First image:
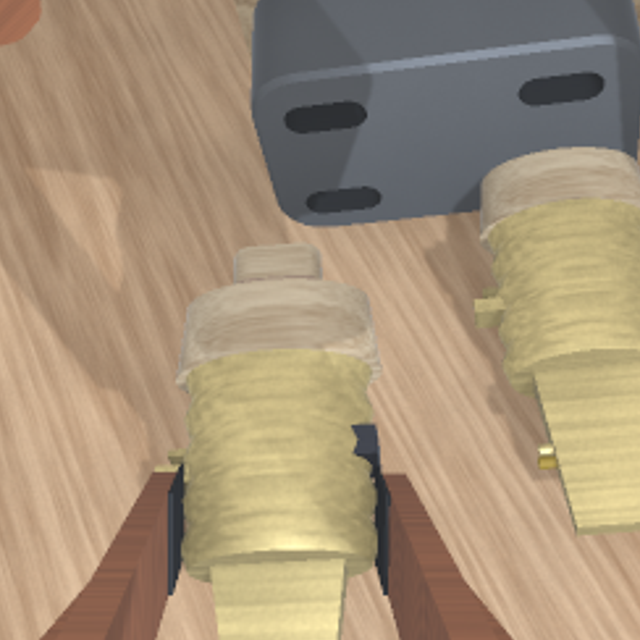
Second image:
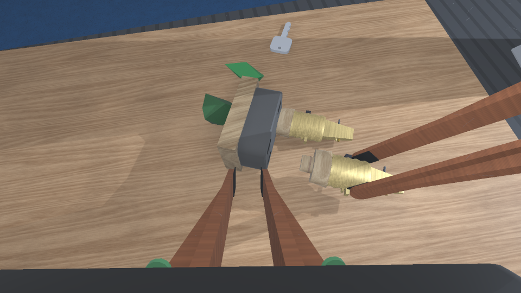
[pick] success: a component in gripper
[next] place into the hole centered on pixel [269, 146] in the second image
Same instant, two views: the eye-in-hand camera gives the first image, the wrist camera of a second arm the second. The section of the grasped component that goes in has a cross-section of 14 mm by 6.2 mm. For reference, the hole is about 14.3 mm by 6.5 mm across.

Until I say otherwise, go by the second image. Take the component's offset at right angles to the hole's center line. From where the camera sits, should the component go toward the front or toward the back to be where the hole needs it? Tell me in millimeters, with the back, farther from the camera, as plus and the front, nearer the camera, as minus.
+3.3 mm
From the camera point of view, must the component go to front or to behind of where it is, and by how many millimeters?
To behind, 3.3 mm
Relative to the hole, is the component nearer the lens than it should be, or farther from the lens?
Nearer
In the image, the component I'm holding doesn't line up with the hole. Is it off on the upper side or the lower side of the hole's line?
lower
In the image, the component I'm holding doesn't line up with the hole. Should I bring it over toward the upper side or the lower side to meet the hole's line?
upper
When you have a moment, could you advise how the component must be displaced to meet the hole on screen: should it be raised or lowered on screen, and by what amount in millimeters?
Raised, 7.4 mm
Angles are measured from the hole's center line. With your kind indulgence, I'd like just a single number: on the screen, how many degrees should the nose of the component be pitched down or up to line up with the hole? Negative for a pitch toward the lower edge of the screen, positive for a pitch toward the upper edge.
-1.6°
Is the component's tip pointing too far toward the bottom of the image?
No
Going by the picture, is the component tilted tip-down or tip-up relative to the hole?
tip-up
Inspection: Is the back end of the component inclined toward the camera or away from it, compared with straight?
The back end is inclined 3.3° away from the camera.
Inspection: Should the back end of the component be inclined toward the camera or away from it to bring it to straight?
The back end should be inclined 3.3° toward the camera.
